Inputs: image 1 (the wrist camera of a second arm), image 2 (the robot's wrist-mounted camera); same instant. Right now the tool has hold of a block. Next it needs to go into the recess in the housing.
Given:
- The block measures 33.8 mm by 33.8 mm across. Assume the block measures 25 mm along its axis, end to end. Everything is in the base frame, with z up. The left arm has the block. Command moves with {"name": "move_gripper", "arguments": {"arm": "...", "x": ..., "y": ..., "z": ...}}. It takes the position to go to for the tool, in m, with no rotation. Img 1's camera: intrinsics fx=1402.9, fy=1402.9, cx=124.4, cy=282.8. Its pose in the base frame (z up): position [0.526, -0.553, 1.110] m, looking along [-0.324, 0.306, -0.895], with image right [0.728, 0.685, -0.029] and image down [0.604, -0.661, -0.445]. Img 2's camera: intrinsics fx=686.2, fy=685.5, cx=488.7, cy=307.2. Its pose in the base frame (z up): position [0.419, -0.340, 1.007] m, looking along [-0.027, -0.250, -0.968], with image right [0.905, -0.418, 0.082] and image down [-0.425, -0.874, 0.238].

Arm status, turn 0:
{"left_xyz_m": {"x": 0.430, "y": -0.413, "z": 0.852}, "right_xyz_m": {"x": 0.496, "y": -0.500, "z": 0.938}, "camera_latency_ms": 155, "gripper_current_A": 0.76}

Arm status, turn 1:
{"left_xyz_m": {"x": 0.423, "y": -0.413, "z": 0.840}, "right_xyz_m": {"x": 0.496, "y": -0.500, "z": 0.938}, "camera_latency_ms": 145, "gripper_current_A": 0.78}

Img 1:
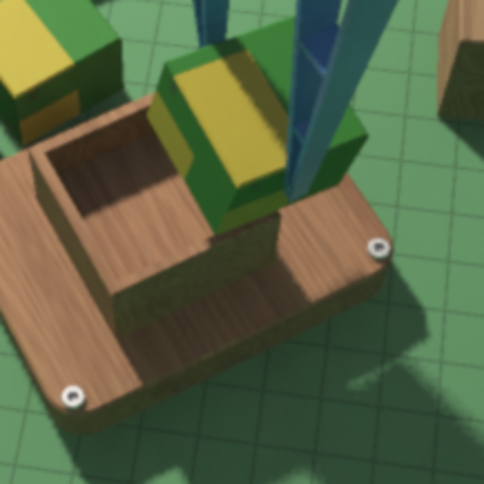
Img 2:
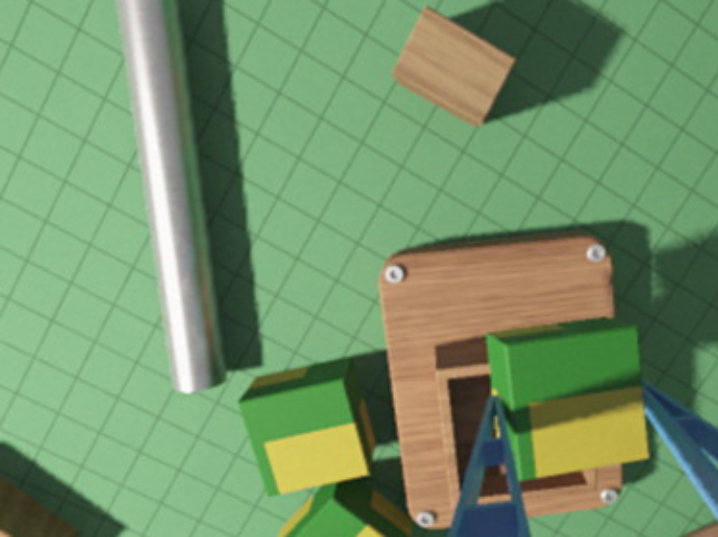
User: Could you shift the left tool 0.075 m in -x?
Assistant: {"name": "move_gripper", "arguments": {"arm": "left", "x": 0.348, "y": -0.413, "z": 0.840}}
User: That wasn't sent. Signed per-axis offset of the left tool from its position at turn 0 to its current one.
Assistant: {"x": -0.007, "y": 0.000, "z": -0.012}
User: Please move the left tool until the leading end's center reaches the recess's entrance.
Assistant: {"name": "move_gripper", "arguments": {"arm": "left", "x": 0.408, "y": -0.428, "z": 0.828}}
